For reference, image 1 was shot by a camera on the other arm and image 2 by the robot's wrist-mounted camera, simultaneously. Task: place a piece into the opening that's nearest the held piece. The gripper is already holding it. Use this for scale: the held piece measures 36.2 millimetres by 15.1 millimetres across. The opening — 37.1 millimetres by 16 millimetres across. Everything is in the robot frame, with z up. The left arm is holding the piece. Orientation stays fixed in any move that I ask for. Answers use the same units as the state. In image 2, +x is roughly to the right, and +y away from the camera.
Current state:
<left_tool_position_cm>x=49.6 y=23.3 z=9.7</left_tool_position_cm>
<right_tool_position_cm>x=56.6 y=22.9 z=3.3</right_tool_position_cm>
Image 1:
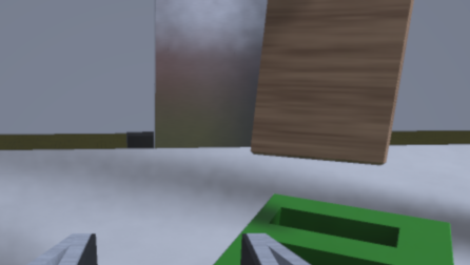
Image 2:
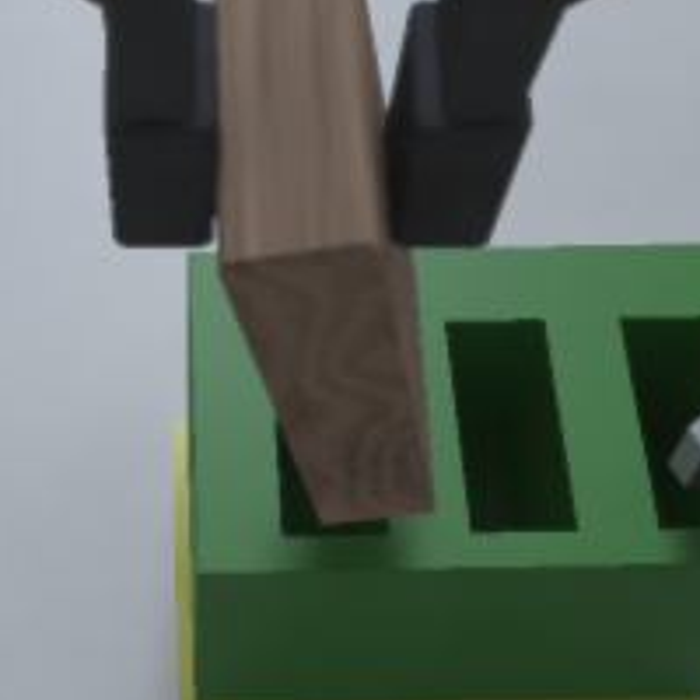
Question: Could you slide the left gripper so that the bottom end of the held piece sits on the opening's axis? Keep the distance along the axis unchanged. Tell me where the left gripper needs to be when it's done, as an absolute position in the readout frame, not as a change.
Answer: x=49.1 y=24.0 z=9.7
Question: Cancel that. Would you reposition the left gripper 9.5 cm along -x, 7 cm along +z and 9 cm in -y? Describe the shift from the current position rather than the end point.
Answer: x=-9.5 y=-9.0 z=7.0
